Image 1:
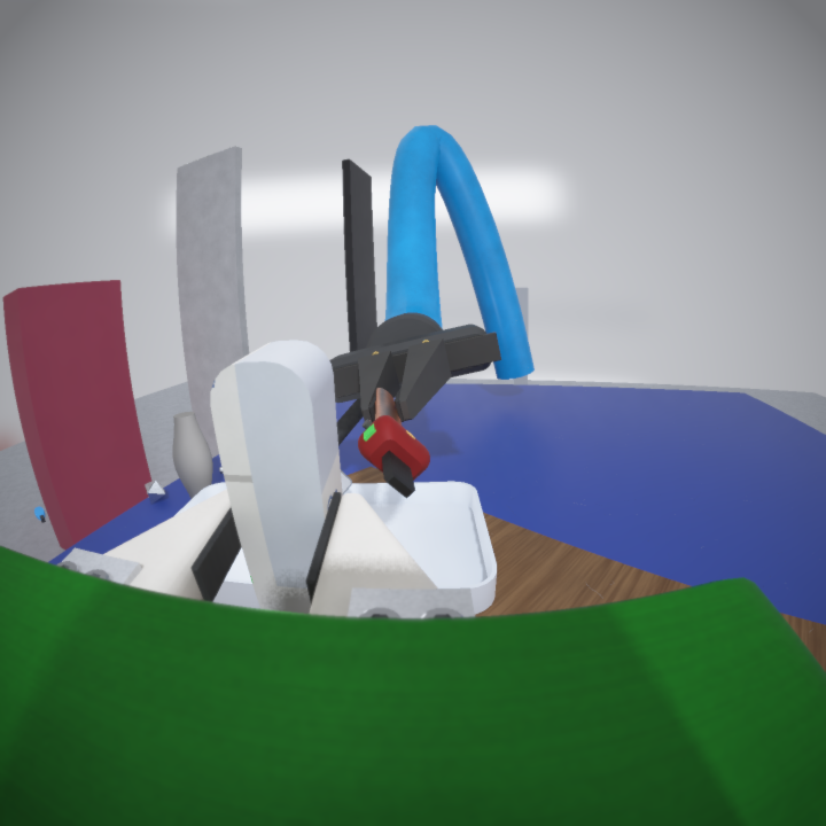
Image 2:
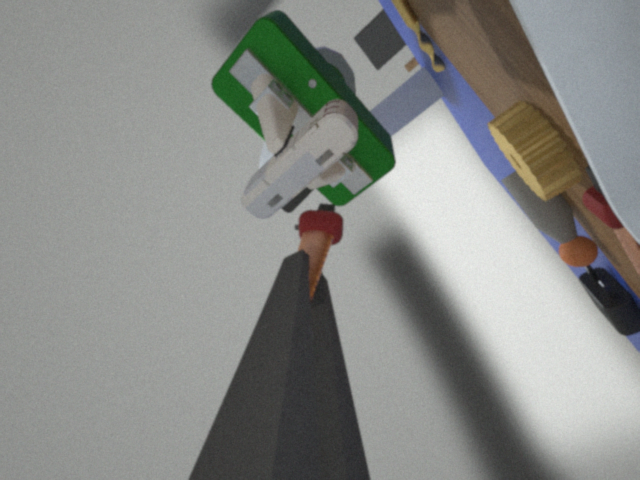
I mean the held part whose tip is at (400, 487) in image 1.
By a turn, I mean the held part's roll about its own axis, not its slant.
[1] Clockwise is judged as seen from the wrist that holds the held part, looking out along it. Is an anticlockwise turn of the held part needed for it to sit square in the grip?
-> Yes

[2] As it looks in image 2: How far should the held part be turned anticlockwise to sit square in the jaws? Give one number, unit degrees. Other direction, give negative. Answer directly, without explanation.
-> 31

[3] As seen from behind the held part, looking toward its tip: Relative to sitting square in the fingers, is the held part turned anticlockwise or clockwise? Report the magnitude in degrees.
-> 31° clockwise
